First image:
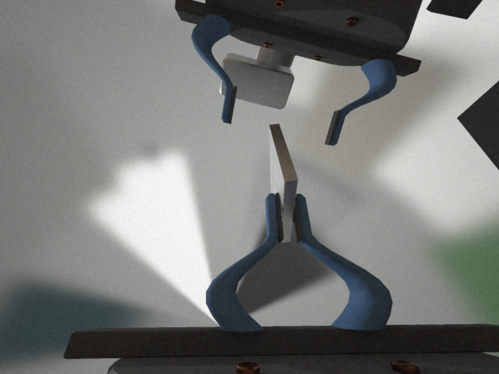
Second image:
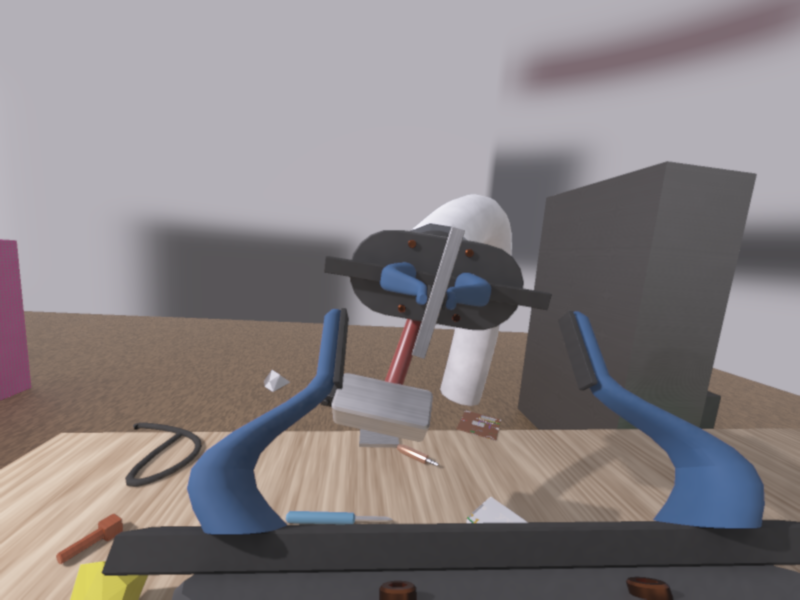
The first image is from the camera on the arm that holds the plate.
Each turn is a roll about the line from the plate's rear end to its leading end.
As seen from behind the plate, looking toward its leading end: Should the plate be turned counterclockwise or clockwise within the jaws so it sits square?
Clockwise

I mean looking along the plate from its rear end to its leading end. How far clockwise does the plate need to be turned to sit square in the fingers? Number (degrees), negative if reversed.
7
